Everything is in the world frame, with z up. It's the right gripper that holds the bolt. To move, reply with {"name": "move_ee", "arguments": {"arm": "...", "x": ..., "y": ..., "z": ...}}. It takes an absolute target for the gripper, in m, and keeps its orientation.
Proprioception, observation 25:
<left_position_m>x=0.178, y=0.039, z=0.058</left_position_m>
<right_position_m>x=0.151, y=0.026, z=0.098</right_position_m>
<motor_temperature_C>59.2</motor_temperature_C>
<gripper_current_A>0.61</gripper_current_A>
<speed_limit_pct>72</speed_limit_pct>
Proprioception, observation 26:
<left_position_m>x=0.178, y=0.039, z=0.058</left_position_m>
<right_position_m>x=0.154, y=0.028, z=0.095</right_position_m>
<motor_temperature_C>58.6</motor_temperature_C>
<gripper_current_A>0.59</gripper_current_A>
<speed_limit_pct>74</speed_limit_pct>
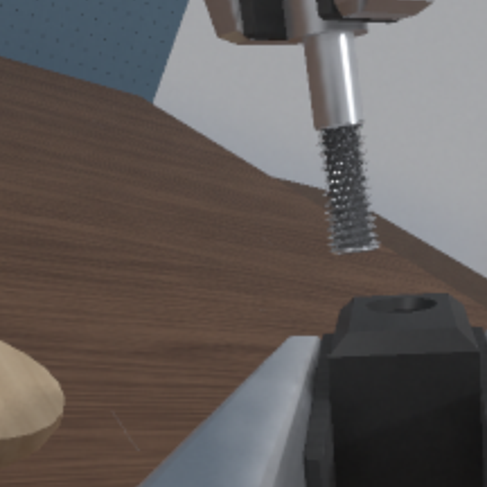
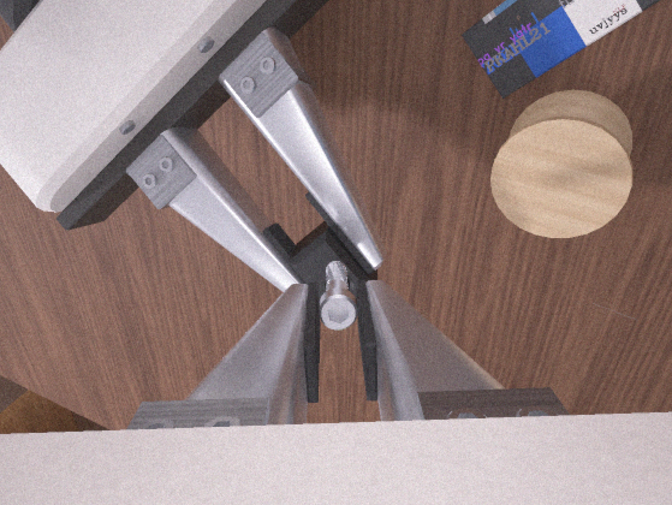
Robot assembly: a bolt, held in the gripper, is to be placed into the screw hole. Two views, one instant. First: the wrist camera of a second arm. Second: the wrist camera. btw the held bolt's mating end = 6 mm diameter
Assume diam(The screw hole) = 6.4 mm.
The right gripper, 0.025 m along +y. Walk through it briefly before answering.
Now at x=0.154, y=0.028, z=0.095
Move by x=0.000, y=0.025, z=0.000
x: 0.154 + 0.000 = 0.154
y: 0.028 + 0.025 = 0.053
z: 0.095 + 0.000 = 0.095
Answer: {"name": "move_ee", "arguments": {"arm": "right", "x": 0.154, "y": 0.053, "z": 0.095}}
